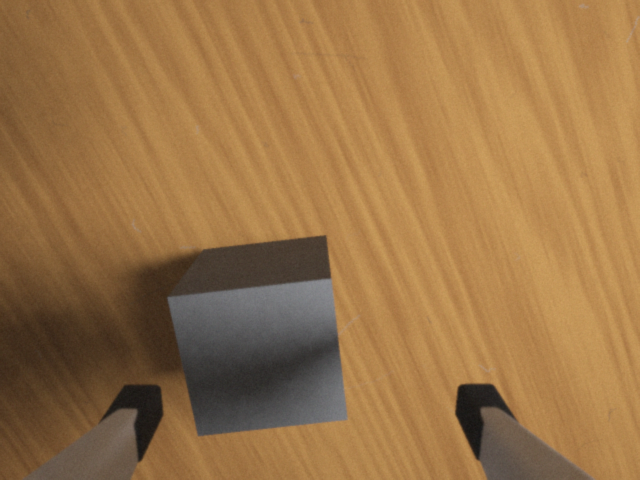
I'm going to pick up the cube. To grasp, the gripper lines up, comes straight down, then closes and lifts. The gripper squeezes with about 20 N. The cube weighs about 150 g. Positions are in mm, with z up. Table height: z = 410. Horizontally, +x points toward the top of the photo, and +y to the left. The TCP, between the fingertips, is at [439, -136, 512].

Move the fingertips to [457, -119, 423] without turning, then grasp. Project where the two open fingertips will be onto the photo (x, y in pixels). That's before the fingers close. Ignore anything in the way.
[181, 233] and [354, 233]

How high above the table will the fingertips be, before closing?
13 mm

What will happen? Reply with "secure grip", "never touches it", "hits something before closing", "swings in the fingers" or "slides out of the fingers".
slides out of the fingers

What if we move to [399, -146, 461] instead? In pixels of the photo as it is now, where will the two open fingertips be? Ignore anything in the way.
[241, 412] and [433, 411]

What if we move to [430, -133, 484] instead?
[184, 371] and [416, 370]

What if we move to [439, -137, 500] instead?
[177, 374] and [444, 373]

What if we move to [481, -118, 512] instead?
[59, 234] and [386, 235]
